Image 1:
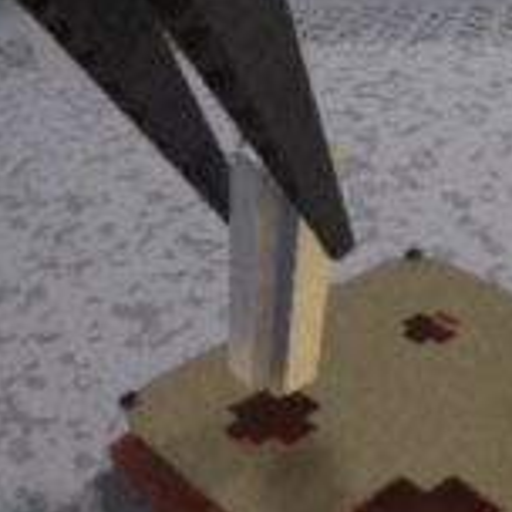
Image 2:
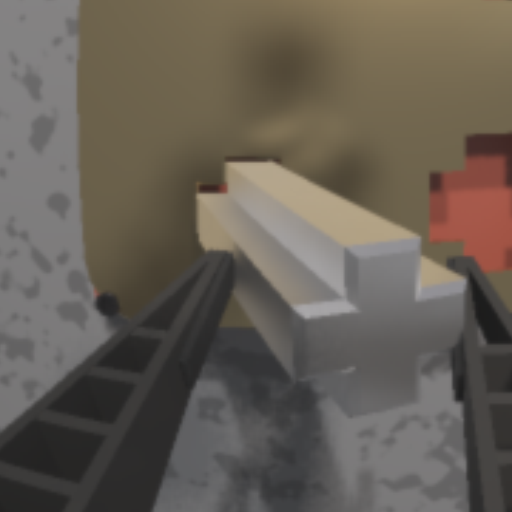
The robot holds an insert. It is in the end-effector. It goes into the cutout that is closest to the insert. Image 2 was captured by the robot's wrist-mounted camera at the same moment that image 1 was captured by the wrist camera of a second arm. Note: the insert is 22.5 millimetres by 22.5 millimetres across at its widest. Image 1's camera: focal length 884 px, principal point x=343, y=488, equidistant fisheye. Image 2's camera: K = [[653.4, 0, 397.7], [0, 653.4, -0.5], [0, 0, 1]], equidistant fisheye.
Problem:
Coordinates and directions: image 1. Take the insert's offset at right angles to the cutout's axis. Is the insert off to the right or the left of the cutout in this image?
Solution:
The right
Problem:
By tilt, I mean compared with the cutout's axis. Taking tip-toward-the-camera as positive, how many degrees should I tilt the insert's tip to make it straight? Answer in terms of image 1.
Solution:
14 degrees
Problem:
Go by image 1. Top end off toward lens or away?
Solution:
toward
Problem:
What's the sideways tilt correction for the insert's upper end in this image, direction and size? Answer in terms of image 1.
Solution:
Left, 9°
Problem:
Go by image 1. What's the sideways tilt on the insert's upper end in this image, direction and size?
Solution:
Right, 9°
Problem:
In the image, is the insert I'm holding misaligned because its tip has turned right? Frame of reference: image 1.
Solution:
No
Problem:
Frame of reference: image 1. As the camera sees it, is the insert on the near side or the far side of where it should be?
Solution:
the far side
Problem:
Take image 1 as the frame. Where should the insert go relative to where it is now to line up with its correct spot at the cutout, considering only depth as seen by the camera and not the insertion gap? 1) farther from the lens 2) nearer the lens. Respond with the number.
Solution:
2
